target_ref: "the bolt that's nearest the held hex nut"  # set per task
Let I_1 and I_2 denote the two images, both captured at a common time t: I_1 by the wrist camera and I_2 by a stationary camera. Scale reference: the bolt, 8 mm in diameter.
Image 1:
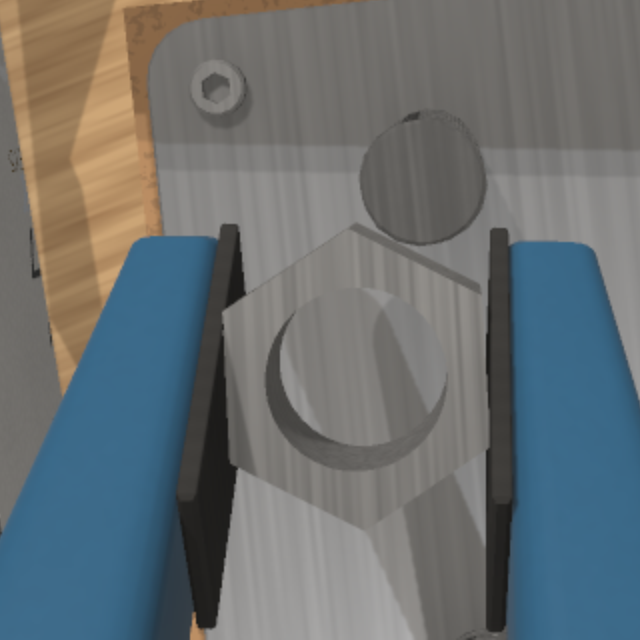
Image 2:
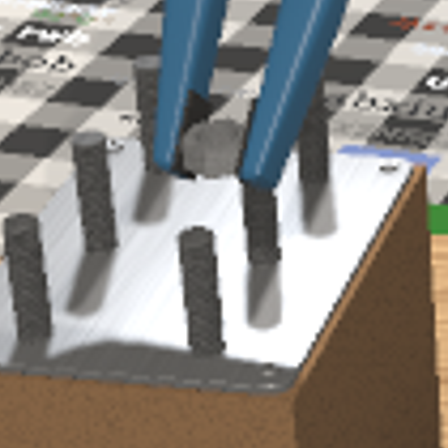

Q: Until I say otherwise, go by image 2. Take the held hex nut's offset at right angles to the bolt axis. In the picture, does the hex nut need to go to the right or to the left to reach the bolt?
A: It needs to go to the left.
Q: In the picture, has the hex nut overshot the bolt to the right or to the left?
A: It has overshot to the right.
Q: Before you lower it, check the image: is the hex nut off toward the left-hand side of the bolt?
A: No
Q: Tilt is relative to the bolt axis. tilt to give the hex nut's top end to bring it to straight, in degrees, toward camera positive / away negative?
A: -2°
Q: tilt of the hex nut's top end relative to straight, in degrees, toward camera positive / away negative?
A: +2°
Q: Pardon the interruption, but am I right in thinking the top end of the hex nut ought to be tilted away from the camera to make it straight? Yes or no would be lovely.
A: Yes
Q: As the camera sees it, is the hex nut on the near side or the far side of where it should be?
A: the far side
